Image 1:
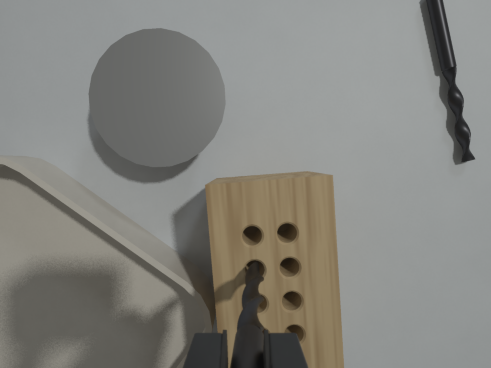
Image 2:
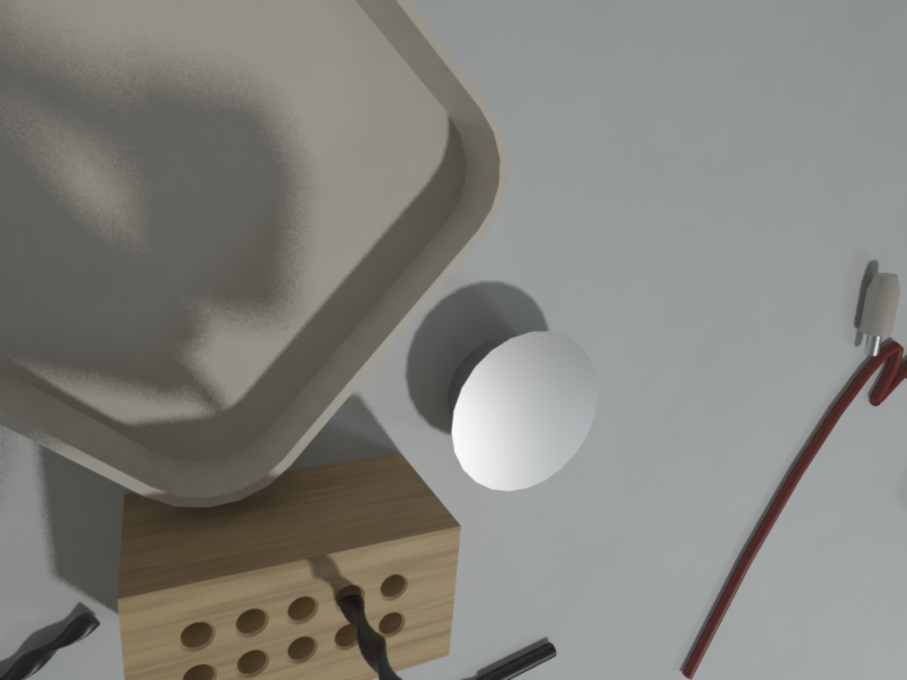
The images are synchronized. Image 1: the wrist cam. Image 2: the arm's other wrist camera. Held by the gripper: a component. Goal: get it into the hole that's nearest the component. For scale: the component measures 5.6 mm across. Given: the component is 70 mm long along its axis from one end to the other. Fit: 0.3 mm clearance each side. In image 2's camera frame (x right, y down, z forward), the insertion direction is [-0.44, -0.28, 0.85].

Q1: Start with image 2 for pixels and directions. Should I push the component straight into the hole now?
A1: No. Swing the component's back end 2.9 deg further from the camera, pivoting on its leading end. Then guide it straight in.
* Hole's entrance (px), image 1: (254, 270)
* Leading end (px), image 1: (255, 270)
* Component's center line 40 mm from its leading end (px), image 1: (249, 341)
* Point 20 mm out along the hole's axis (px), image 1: (257, 297)
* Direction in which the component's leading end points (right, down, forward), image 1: [0.06, -0.07, 1.00]
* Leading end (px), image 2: (350, 599)
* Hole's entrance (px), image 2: (349, 598)
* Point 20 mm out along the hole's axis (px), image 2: (378, 662)
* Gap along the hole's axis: 0.2 mm
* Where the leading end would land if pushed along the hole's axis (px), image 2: (349, 598)
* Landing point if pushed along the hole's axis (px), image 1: (255, 270)
